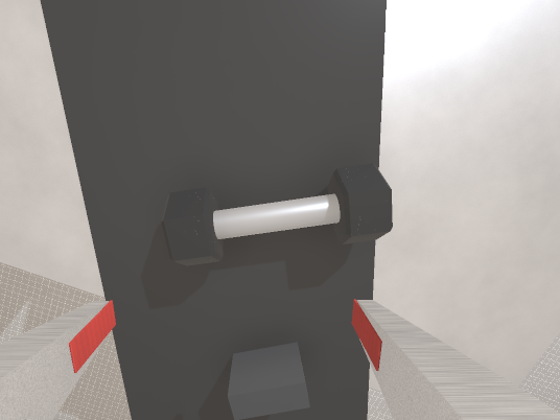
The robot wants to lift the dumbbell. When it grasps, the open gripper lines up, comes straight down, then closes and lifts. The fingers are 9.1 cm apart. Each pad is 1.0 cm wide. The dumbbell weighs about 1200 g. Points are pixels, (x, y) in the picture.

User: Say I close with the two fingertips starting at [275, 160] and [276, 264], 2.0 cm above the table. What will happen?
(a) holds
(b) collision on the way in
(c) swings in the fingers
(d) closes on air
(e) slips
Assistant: a
